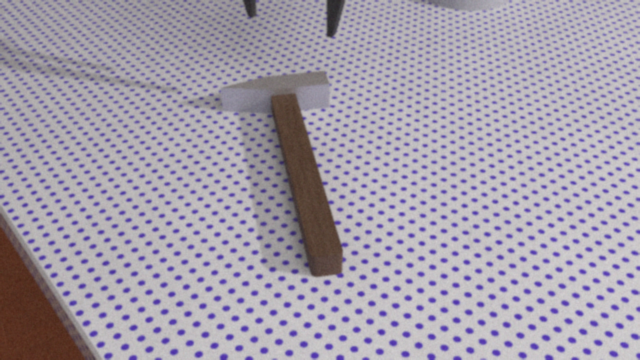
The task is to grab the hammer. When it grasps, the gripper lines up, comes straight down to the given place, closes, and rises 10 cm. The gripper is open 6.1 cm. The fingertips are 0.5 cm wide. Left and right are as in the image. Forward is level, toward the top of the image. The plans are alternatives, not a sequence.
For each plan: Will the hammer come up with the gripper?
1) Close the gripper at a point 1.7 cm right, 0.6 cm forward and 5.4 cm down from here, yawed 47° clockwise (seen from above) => Yes.
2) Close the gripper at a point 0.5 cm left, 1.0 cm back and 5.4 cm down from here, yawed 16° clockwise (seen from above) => Yes.
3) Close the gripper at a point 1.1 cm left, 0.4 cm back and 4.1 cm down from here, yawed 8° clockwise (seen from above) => No.
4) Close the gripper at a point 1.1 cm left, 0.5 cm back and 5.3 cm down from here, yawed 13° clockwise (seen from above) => Yes.
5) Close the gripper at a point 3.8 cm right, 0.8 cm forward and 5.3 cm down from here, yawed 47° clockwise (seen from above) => No.
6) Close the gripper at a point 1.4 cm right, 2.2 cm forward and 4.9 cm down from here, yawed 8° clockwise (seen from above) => No.
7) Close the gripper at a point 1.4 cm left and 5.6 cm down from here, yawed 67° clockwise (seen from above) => Yes.
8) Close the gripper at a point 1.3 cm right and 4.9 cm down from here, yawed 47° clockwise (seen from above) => Yes.
